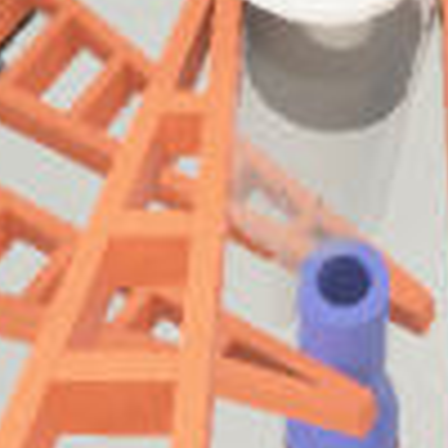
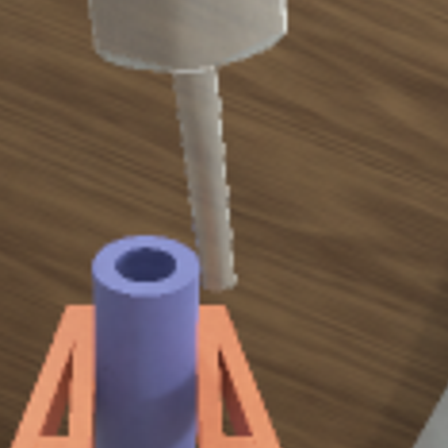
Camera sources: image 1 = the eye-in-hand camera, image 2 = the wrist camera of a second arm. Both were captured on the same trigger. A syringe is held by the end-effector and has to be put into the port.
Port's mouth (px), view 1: (343, 280)
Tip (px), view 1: (281, 312)
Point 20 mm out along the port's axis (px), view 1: (345, 184)
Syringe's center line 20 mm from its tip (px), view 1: (301, 205)
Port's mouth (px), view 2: (145, 264)
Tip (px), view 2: (218, 282)
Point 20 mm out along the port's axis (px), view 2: (145, 72)
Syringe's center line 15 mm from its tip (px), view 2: (201, 132)
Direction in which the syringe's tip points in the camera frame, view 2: [0.12, 0.94, 0.33]
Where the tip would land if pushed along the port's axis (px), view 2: (218, 287)
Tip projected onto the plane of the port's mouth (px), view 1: (281, 314)
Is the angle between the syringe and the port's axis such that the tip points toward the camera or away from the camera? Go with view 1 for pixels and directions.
Toward
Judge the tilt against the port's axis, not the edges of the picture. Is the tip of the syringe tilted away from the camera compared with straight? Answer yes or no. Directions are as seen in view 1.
no
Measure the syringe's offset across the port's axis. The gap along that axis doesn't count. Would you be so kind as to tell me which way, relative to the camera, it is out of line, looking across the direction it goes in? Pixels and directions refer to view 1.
Toward the camera
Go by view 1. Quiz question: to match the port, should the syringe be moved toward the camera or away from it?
Away from it
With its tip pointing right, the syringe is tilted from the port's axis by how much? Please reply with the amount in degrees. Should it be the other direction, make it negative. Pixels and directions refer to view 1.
-7
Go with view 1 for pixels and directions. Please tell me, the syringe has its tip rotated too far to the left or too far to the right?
Too far to the left.
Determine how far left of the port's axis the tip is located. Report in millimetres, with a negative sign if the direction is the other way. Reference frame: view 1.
7
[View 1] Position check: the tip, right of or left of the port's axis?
Left
